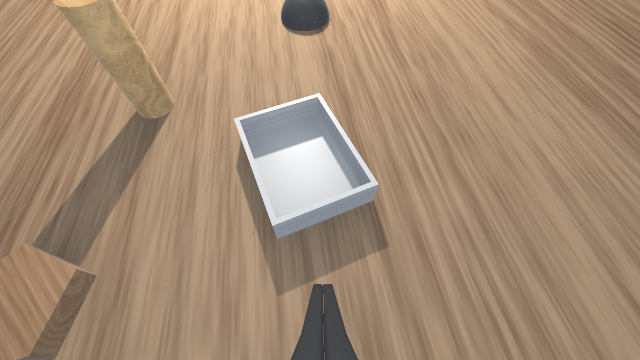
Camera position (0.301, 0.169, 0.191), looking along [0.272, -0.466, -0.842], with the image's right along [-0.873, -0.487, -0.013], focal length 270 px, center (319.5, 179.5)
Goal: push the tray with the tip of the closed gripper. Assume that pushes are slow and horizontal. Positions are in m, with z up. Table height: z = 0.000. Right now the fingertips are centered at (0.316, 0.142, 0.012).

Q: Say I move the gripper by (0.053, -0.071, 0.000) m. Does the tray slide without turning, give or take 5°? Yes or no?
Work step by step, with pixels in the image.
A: The push goes from (323, 293) to (307, 176).
In the image, it goes mostly up.
The center of mass is at (301, 161).
The push's line passes through the center of mass.
Pushing up, through the center of mass, slides it with almost no turn.
Answer: Yes
